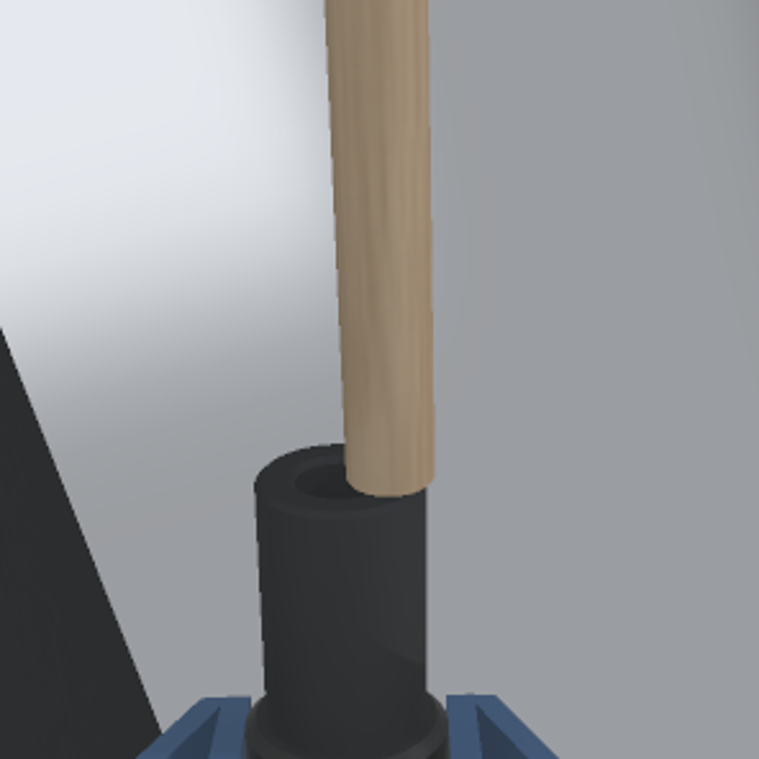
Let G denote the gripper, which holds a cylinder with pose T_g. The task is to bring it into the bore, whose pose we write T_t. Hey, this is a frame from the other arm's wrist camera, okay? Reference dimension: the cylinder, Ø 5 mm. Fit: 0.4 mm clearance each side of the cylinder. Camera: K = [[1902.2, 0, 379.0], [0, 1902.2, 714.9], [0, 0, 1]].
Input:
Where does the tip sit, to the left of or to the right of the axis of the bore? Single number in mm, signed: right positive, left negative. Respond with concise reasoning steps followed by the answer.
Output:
Tip at (390, 474), bore at (340, 476)
Gap along the axis ≈ 6.2 mm
Pushed straight in, it lands at (391, 572)
Its miss has a component of 49.2 px right
Scale that way ≈ 16.41 px/mm
Offset = 49.2 / 16.41 = 3.0 mm
So: 3.0

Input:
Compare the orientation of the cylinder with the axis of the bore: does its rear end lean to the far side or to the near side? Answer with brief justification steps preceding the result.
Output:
Tip at (390, 474)
20 mm back along its center line: (379, 123)
If it were straight, that would be at (386, 112)
The difference has a component of 9.1 px to the near side
At about 5.15 px/mm, that's 9.1 / 5.15 = 1.8 mm
Its rear end leans asin(1.8 / 20) = 5° that way, so its tip points to the far side
So: Near side

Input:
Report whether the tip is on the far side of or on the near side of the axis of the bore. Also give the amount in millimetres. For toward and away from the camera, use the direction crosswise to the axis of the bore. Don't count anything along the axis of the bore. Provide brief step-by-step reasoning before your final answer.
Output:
Tip at (390, 474), bore at (340, 476)
Gap along the axis ≈ 6.2 mm
Pushed straight in, it lands at (391, 572)
Its miss has a component of 97.0 px to the near side
Scale that way ≈ 7.21 px/mm
Offset = 97.0 / 7.21 = 13.5 mm
So: Near side, 13.5 mm

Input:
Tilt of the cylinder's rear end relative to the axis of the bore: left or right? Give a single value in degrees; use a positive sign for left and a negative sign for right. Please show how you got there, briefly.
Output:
Tip at (390, 474)
20 mm back along its center line: (379, 123)
If it were straight, that would be at (386, 112)
The difference has a component of 7.3 px left
At about 19.88 px/mm, that's 7.3 / 19.88 = 0.4 mm
Its rear end leans asin(0.4 / 20) = 1° that way, so its tip points right
So: 1

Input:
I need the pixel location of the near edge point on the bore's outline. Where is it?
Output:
(340, 495)

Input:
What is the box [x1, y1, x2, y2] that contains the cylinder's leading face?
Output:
[346, 452, 434, 496]

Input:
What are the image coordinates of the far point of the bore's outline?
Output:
(340, 457)

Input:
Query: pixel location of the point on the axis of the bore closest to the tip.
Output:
(338, 384)

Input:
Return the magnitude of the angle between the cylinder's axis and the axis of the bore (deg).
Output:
5°
